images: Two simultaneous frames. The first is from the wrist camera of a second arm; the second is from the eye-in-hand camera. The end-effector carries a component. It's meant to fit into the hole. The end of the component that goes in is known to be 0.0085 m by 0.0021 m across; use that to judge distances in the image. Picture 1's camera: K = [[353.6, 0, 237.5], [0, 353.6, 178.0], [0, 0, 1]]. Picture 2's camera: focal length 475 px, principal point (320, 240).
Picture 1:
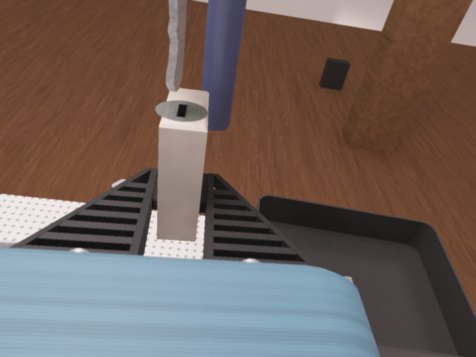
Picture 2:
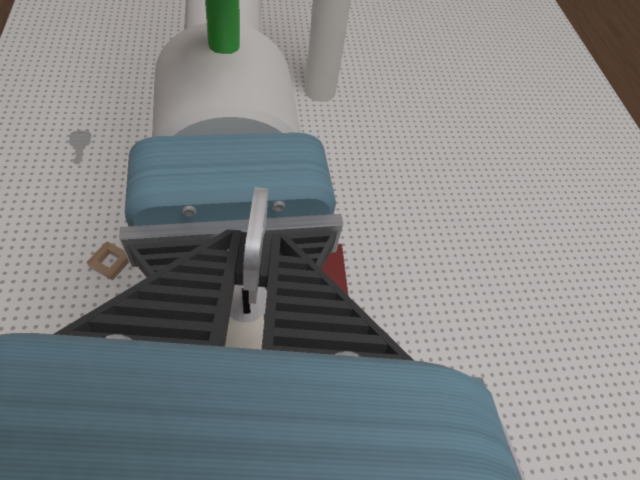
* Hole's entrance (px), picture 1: (181, 110)
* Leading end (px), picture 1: (174, 89)
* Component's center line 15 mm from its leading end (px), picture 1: (176, 31)
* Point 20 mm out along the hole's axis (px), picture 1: (186, 35)
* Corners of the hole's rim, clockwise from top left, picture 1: (178, 104), (187, 105), (185, 117), (176, 116)
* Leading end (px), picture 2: (254, 293)
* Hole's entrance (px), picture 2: (246, 300)
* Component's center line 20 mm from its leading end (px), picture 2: (255, 268)
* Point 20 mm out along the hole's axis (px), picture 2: (245, 276)
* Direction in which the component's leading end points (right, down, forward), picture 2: [-0.13, 0.45, 0.88]
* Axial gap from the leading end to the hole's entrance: 0.006 m
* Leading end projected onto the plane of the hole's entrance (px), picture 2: (253, 300)
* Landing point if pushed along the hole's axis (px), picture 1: (173, 109)

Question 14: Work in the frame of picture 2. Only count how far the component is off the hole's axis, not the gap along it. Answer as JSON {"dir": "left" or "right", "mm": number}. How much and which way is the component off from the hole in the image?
{"dir": "right", "mm": 2}

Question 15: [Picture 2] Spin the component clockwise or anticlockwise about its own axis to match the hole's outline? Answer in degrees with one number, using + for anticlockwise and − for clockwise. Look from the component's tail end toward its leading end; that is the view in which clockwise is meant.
+12

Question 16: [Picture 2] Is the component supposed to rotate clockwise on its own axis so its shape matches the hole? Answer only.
No

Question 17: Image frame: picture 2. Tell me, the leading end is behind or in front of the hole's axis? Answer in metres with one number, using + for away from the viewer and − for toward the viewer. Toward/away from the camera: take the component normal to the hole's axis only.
0.000

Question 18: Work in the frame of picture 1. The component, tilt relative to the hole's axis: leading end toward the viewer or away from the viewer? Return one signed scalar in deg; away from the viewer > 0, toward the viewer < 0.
0
